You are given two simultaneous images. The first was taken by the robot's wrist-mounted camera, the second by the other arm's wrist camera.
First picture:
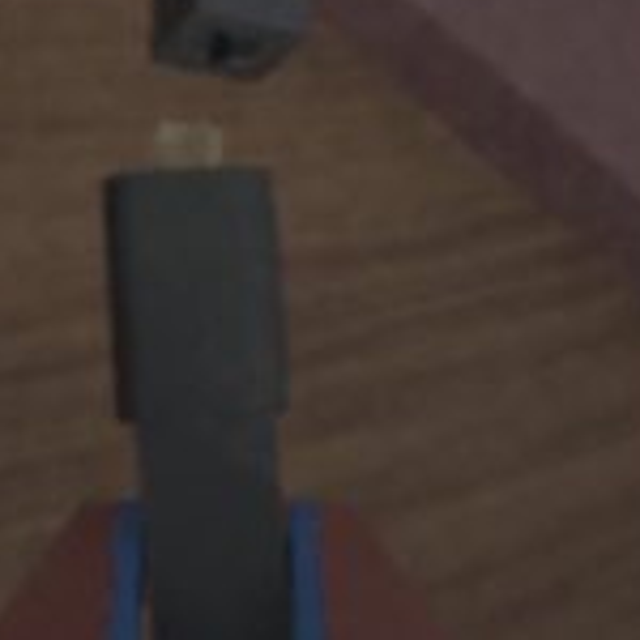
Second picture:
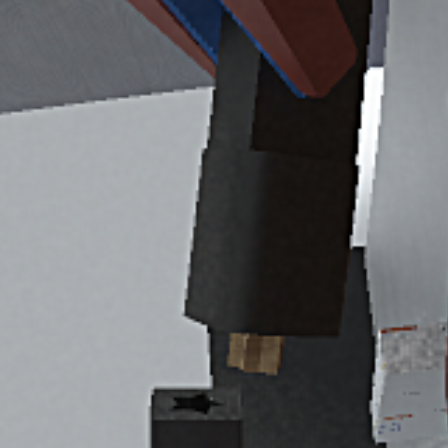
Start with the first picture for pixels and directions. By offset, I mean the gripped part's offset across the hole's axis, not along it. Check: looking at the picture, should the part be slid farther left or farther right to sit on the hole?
Farther right
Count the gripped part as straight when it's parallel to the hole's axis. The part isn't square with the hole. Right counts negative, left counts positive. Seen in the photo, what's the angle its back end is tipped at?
-5°
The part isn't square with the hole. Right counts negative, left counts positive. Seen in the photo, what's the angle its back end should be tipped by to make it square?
5°
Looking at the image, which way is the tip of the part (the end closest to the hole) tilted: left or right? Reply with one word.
left
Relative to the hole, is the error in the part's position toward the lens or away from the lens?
Away from the lens
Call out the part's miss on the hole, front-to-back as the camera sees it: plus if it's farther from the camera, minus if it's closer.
+5.9 mm
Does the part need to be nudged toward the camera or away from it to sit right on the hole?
Toward it
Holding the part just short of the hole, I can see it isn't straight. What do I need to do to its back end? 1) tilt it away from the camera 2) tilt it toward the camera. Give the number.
2
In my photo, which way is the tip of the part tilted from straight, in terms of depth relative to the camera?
Toward the camera
